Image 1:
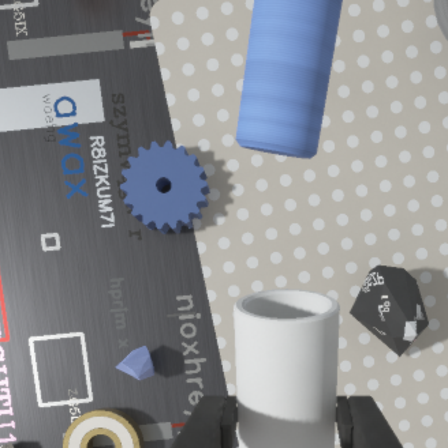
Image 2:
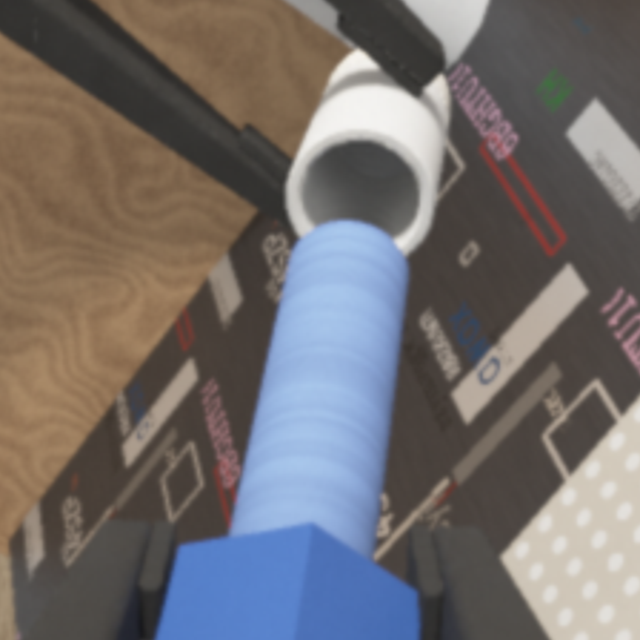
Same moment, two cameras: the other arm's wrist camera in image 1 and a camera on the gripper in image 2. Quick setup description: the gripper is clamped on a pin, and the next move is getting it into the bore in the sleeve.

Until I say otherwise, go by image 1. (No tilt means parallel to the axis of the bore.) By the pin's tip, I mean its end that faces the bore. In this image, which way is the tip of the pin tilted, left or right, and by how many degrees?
Left, 9 degrees
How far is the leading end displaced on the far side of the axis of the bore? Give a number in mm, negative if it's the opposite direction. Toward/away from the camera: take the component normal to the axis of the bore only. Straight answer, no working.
+0.2
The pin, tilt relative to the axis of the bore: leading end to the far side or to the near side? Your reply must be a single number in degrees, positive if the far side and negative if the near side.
-9
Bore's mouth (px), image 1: (286, 303)
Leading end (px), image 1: (275, 152)
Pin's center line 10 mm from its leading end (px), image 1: (285, 85)
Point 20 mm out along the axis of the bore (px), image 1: (286, 187)
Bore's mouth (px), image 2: (360, 200)
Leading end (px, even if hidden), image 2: (349, 268)
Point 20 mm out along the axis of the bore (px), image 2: (342, 260)
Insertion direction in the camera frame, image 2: [0.14, -0.55, 0.83]
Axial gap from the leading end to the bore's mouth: 25.4 mm
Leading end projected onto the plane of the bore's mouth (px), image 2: (370, 191)
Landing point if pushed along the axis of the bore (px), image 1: (276, 303)
